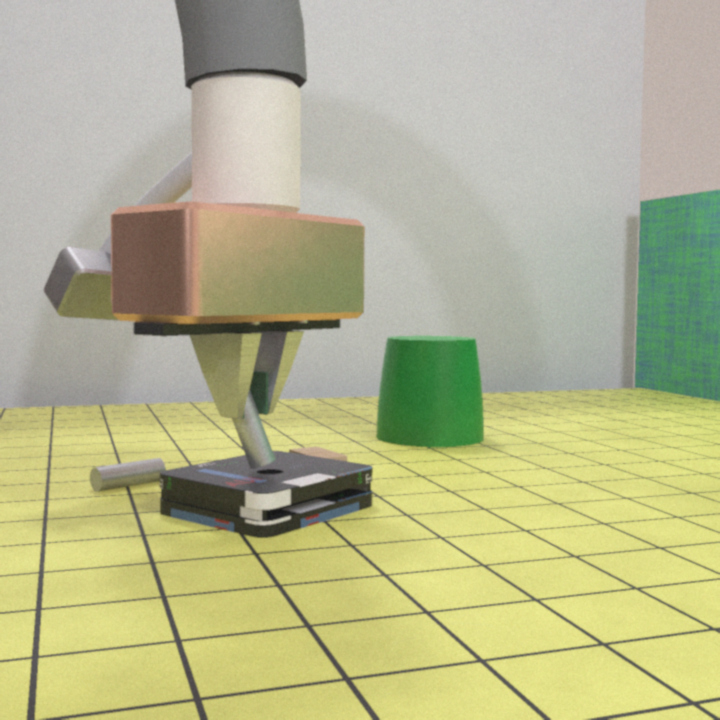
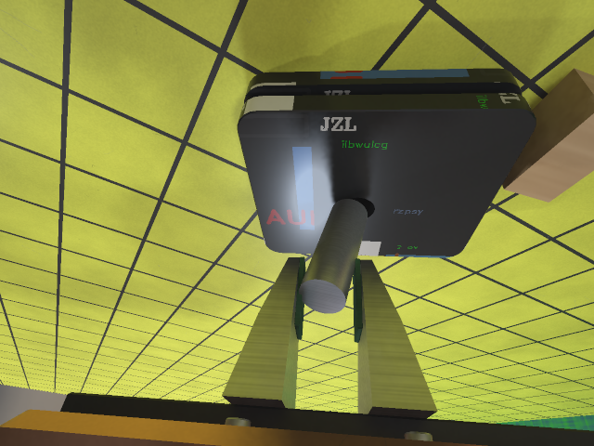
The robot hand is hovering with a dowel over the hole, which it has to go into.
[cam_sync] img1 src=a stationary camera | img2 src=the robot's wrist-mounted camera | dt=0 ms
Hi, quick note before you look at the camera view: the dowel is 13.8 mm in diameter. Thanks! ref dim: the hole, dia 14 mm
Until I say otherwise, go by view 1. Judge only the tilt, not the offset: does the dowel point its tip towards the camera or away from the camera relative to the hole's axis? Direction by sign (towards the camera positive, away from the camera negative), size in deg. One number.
2

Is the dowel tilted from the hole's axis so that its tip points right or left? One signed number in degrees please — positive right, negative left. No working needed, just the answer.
20

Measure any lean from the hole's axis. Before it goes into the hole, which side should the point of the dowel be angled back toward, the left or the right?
It should be angled back toward the left.

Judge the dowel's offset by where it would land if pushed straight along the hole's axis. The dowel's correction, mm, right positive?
4 mm

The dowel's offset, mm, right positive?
-4 mm
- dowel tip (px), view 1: [263, 463]
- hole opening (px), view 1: [270, 471]
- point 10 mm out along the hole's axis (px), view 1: [270, 452]
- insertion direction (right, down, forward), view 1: [-0.01, 1.00, 0.08]
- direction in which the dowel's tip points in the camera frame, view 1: [0.34, 0.94, 0.07]
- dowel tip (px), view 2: [349, 214]
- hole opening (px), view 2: [356, 209]
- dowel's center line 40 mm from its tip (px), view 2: [323, 292]
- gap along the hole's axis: 4 mm
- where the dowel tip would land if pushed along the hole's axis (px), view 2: [349, 205]
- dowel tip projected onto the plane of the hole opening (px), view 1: [263, 472]

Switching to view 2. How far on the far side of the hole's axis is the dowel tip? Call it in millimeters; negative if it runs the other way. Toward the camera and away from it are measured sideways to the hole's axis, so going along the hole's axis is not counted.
-2

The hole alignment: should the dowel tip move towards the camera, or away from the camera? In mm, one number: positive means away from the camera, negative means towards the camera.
2
